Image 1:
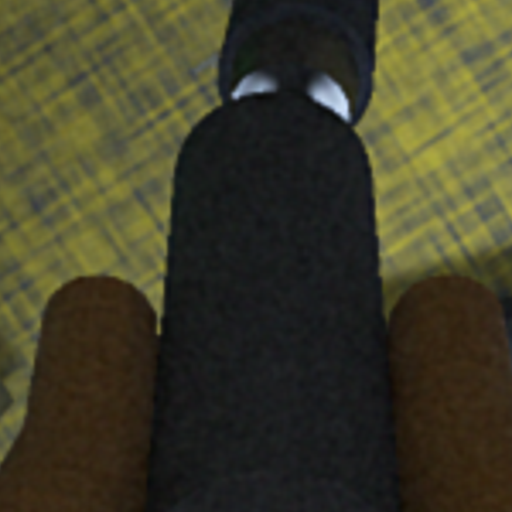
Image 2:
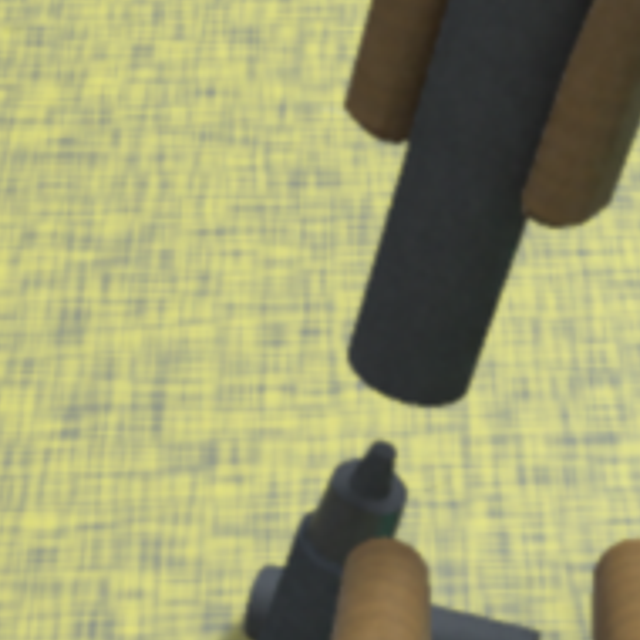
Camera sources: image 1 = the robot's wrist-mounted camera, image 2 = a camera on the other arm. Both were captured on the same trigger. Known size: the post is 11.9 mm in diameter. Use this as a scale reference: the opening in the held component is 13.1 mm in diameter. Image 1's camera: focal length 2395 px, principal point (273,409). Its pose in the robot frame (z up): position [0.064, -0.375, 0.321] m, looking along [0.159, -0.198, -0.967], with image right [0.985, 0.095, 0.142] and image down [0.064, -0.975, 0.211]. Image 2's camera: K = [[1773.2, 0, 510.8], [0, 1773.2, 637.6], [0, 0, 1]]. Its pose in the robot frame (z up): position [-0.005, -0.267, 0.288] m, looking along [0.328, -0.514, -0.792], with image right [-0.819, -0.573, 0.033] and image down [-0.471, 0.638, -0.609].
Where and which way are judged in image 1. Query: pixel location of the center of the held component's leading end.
(273,182)
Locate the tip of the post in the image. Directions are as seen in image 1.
(284,147)
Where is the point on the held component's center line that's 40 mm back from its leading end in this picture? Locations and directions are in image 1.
(273,438)
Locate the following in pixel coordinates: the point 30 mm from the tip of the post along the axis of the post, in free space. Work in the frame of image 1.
(262,295)
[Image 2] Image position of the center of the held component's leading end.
(407,370)
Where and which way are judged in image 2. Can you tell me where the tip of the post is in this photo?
(384,448)
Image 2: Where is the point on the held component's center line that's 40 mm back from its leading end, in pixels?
(503,74)
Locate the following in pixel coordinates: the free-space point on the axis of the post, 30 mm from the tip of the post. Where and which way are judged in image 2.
(455,262)
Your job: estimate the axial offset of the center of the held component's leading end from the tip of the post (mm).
14.8 mm
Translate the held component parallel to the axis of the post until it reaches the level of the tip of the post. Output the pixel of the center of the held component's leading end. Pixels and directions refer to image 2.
(374,458)
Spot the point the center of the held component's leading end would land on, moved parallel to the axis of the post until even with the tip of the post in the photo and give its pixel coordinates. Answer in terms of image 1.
(283,116)
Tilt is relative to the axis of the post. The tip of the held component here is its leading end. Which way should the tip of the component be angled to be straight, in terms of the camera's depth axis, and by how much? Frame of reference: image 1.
Away from the camera, 2°
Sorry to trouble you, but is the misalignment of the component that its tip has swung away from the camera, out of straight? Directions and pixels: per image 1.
No
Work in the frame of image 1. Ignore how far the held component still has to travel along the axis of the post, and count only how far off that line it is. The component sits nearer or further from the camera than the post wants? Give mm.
Nearer, 2.8 mm.
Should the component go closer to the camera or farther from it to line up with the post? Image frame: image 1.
Farther
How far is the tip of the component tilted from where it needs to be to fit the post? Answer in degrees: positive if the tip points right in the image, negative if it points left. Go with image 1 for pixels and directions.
-4°
